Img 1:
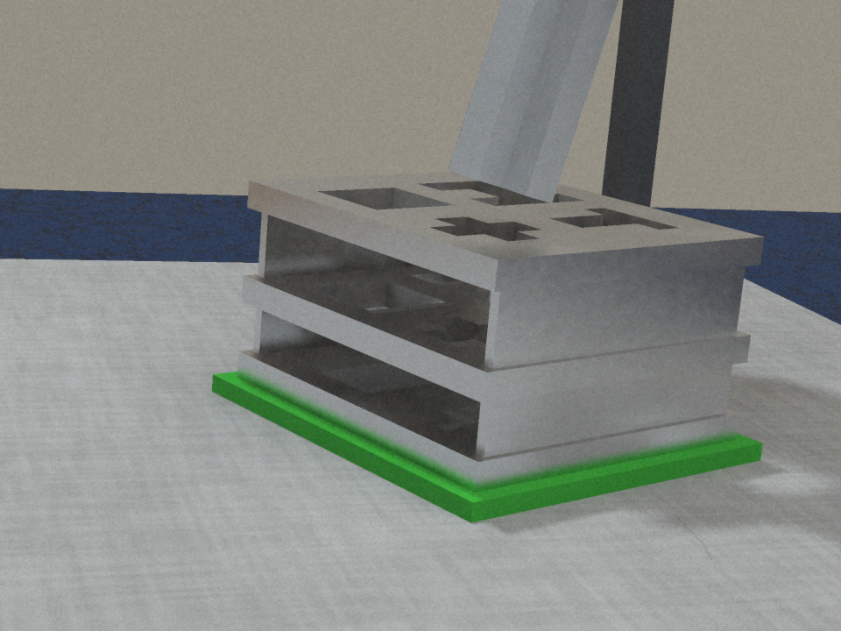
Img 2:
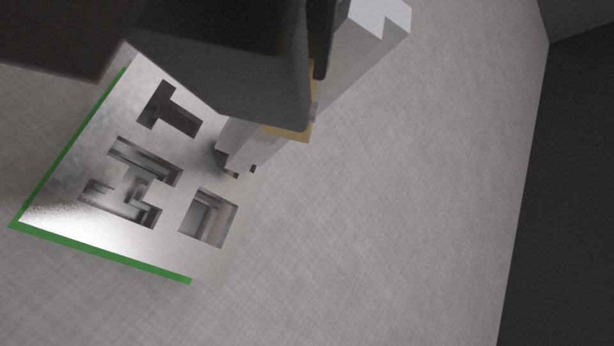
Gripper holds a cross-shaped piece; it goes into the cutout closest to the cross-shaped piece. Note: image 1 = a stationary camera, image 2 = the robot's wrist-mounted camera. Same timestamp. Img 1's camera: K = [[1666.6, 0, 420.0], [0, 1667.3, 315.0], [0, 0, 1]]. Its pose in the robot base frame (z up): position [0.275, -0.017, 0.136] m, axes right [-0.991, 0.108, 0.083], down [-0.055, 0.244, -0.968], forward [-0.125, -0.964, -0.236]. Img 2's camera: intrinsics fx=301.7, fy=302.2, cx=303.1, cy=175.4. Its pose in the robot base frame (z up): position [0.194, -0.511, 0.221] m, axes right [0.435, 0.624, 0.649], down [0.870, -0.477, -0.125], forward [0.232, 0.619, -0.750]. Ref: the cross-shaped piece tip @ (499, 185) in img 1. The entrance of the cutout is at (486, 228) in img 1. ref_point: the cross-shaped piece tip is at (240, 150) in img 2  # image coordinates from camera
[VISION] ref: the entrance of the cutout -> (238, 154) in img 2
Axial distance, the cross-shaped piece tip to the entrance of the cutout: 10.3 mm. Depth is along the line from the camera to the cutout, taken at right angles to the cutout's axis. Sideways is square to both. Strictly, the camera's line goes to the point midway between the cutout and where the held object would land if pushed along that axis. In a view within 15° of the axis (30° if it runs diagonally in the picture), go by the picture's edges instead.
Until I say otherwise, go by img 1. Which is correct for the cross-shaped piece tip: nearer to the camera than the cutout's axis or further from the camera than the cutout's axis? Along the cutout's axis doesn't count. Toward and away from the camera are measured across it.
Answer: Further
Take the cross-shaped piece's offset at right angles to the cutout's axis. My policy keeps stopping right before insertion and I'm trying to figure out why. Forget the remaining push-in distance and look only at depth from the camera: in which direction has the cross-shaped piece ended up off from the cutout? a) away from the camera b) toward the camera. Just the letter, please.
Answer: a
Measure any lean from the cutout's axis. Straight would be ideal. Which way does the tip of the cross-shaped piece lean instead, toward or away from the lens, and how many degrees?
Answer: Toward the lens, 7.6°
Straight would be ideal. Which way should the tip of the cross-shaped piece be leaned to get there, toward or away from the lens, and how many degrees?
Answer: Away from the lens, 7.6°
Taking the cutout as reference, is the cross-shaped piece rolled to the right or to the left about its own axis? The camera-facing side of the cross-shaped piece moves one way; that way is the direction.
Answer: Right
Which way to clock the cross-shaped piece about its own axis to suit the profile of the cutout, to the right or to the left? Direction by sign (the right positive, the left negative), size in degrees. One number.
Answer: -4.3
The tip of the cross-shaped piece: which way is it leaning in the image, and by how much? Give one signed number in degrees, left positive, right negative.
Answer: 12.6°
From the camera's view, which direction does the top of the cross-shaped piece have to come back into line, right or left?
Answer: Left
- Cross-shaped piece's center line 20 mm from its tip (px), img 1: (524, 108)
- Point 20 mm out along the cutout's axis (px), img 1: (494, 148)
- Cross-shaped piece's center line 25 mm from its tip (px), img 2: (255, 132)
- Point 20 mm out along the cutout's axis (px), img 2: (255, 148)
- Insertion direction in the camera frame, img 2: [-0.65, 0.12, 0.75]
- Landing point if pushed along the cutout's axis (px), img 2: (231, 153)
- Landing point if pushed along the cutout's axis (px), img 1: (495, 226)
